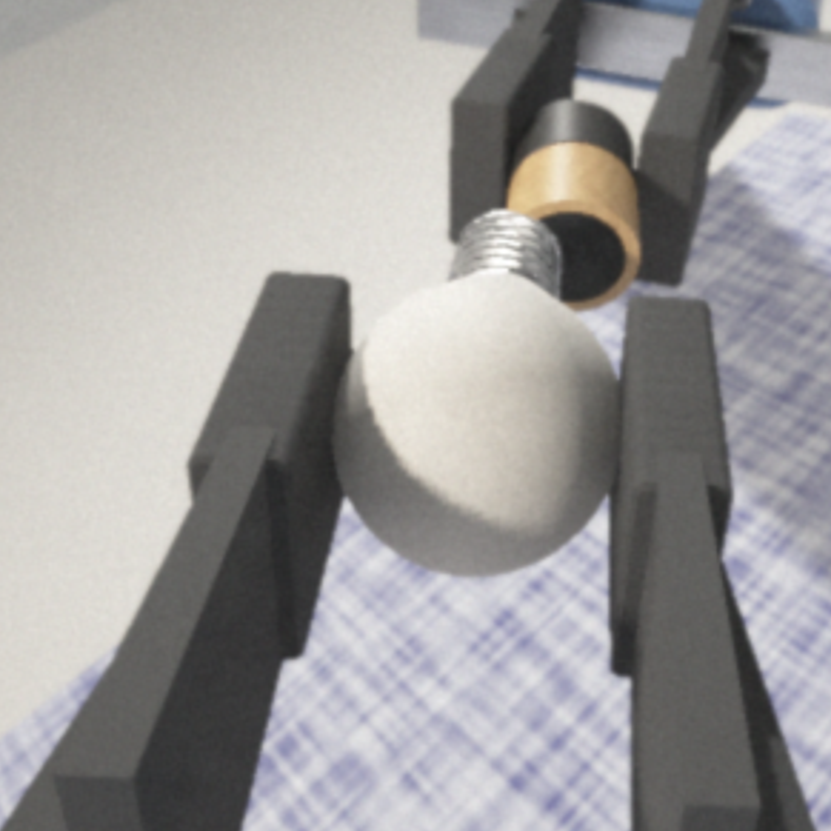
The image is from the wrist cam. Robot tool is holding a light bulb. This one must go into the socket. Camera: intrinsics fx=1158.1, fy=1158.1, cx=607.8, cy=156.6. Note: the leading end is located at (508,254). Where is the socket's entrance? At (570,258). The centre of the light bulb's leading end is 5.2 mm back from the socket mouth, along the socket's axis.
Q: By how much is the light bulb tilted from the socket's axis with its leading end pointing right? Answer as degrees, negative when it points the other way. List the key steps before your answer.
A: Leading end at (508,254)
30 mm back along its center line: (482,412)
If it were straight, that would be at (487,416)
The difference has a component of 6.0 px left
At about 9.46 px/mm, that's 6.0 / 9.46 = 0.6 mm
Its rear end leans asin(0.6 / 30) = 1° that way, so its leading end points right
Final answer: 1
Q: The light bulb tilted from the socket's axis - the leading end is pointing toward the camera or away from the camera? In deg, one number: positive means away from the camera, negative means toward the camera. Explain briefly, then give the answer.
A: Leading end at (508,254)
30 mm back along its center line: (482,412)
If it were straight, that would be at (487,416)
The difference has a component of 3.7 px toward the camera
At about 7.1 px/mm, that's 3.7 / 7.1 = 0.5 mm
Its rear end leans asin(0.5 / 30) = 1° that way, so its leading end points away from the camera
Final answer: 1
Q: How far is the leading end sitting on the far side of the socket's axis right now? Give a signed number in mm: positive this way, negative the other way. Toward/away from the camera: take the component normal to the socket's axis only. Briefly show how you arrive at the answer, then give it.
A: Leading end at (508,254), socket at (570,258)
Gap along the axis ≈ 5.2 mm
Pushed straight in, it lands at (511,232)
Its miss has a component of 20.7 px toward the camera
Scale that way ≈ 6.2 px/mm
Offset = 20.7 / 6.2 = 3.3 mm
Final answer: -3.3
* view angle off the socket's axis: 35°
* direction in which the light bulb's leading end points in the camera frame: [0.02, -0.48, 0.88]
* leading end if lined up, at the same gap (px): (569,280)
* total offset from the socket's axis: 8.8 mm
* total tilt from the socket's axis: 2°
